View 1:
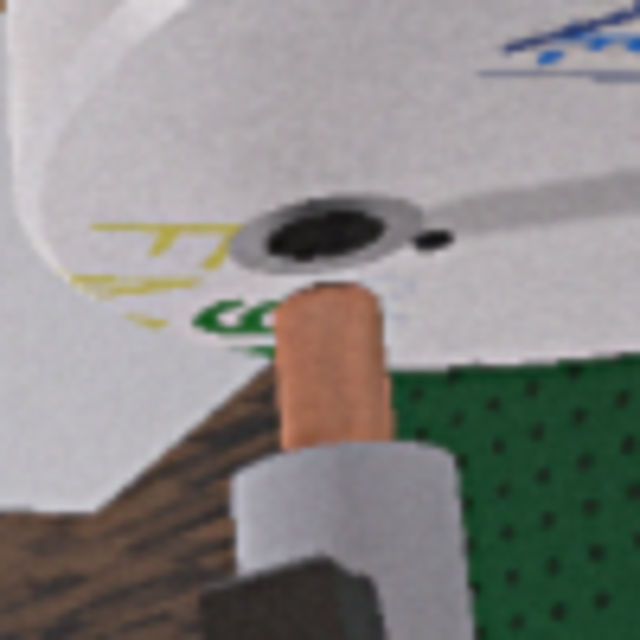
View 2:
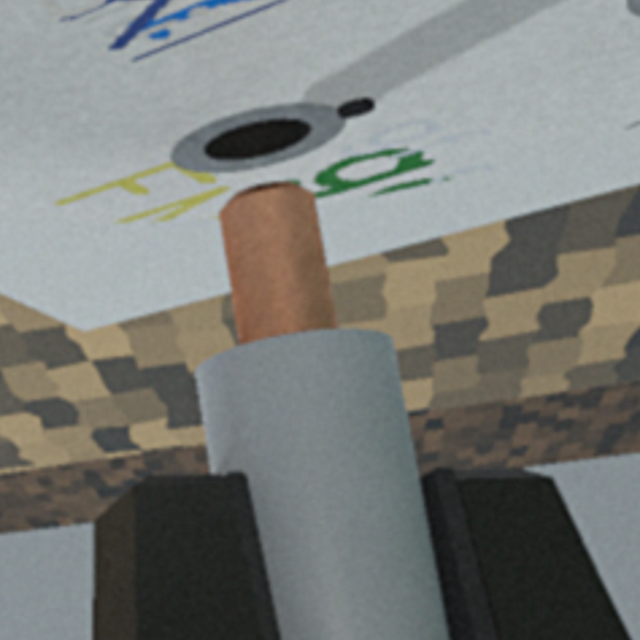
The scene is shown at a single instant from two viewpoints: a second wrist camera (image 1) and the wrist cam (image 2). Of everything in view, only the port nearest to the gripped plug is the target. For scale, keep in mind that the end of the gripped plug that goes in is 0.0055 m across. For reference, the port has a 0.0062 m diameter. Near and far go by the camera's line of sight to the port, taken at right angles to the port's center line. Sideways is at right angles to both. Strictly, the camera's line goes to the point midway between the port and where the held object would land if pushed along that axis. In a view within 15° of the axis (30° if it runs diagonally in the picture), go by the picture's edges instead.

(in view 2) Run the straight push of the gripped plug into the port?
Yes. It's lined up and straight, so guide it straight in.
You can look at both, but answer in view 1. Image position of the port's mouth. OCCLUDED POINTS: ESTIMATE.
(324, 236)
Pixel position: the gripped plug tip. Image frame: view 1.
(325, 295)
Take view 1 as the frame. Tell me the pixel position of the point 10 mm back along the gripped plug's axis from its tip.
(339, 459)
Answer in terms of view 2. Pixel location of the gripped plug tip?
(264, 193)
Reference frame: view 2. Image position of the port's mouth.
(256, 139)
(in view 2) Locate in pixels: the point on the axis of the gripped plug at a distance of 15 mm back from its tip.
(302, 419)
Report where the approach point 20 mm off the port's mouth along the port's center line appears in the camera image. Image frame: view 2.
(307, 440)
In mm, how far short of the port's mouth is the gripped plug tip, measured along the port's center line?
3.6 mm
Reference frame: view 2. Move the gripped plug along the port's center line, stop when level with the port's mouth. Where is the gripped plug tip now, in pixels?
(255, 141)
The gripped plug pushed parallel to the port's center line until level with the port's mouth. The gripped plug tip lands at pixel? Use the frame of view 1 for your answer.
(320, 237)
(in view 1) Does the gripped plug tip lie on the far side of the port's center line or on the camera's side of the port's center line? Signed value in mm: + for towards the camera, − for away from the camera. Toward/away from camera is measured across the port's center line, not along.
-0.1
